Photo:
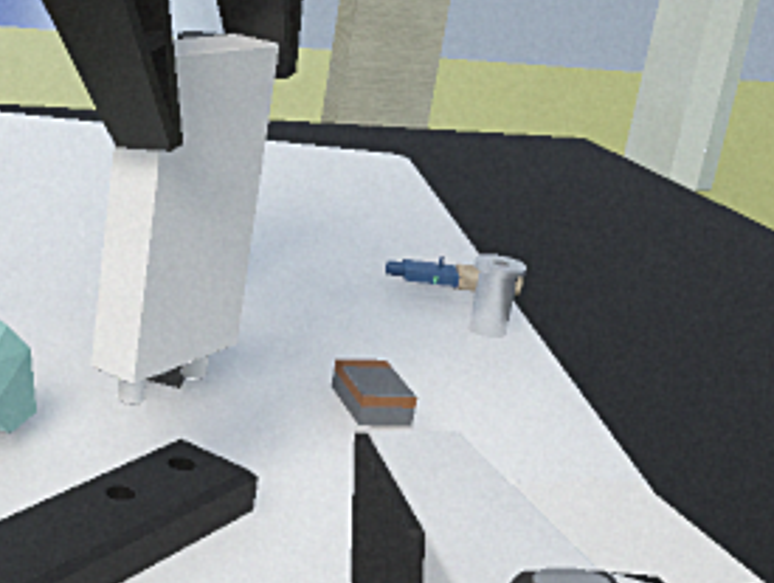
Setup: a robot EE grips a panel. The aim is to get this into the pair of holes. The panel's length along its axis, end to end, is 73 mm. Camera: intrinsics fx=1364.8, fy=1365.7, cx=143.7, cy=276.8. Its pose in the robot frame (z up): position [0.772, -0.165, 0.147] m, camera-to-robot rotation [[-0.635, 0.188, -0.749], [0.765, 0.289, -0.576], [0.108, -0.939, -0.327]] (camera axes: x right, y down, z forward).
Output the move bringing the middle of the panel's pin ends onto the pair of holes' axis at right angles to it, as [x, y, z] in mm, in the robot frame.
[-0.1, 0.0, 0.0]

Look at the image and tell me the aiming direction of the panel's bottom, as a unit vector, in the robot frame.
[0.00, 0.00, -1.00]

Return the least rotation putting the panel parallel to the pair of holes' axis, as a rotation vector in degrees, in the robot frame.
[0, 0, 0]

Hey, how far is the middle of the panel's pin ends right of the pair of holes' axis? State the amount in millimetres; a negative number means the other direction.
-0.1

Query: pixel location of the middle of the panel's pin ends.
(162,387)

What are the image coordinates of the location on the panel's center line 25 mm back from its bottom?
(176,275)

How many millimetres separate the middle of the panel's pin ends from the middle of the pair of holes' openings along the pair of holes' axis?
21.3 mm

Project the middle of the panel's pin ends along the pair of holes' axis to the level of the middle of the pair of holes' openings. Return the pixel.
(151,478)

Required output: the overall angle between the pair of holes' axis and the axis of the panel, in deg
0
